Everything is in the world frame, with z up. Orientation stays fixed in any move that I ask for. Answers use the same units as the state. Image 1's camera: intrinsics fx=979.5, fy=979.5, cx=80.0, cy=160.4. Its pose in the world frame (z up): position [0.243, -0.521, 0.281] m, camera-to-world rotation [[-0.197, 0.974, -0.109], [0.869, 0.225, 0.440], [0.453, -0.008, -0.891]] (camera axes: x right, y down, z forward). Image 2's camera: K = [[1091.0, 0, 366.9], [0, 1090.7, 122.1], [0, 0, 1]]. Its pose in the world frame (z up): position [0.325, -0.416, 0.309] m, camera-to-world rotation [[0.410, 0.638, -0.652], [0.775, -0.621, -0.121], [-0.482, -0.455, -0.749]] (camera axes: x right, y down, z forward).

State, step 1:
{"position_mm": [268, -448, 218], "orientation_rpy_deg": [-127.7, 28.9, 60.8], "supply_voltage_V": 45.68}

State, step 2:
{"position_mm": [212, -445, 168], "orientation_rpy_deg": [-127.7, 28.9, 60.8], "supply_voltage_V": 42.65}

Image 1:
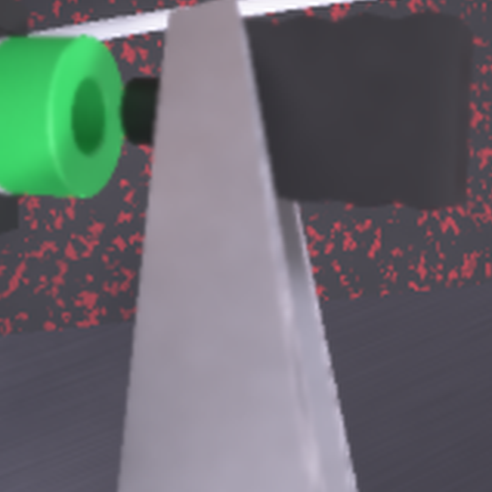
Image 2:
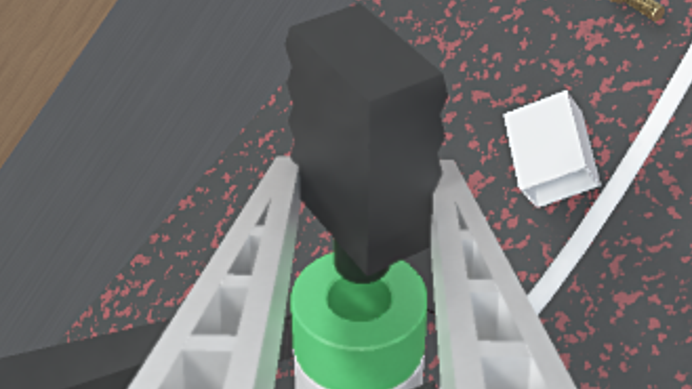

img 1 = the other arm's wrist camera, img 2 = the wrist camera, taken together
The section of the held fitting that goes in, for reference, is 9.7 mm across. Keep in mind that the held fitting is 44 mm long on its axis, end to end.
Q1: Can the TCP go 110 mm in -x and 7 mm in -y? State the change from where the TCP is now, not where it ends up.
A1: [-110, -7, 0]
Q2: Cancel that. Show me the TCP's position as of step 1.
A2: [268, -448, 218]
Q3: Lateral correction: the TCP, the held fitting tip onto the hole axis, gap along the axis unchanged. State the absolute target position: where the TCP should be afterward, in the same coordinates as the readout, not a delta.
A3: [213, -446, 169]
